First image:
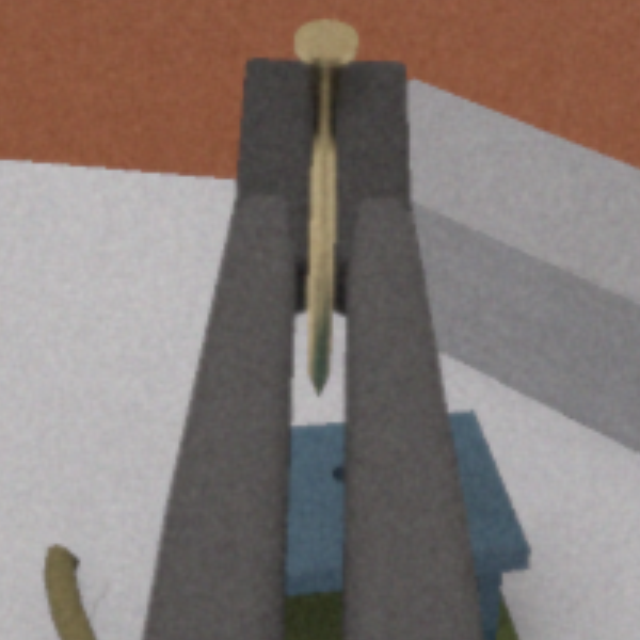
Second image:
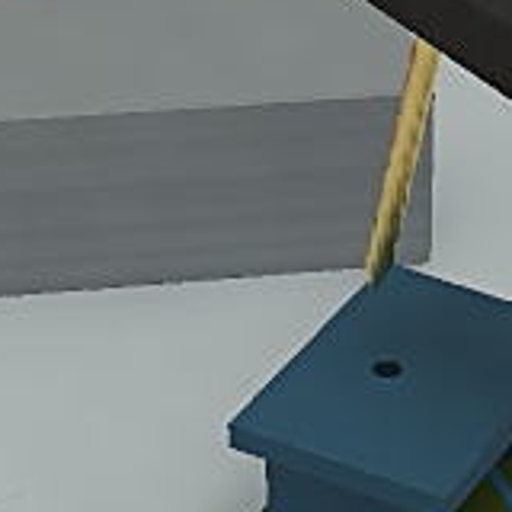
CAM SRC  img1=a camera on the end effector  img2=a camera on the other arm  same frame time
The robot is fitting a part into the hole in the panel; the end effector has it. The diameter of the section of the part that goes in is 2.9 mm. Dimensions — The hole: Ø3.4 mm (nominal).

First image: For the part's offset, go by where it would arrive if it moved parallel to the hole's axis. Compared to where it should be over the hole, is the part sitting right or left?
left

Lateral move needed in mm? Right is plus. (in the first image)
3.7 mm

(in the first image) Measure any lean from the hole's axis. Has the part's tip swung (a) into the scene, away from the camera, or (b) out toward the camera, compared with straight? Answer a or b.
a

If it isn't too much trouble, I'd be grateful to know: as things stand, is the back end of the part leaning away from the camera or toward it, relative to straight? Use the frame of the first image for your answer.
Toward
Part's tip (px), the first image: (318, 395)
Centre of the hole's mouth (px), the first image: (345, 472)
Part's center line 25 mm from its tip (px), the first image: (321, 249)
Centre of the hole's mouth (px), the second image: (387, 367)
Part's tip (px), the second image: (373, 291)
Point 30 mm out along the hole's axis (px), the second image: (389, 133)
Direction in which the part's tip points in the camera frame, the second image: [-0.25, 0.59, 0.77]
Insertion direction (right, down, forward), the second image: [-0.08, 0.70, 0.70]
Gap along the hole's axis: 12.5 mm
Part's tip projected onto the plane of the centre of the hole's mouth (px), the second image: (372, 384)
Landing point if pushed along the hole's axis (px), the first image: (316, 475)

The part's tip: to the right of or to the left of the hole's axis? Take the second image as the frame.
Left
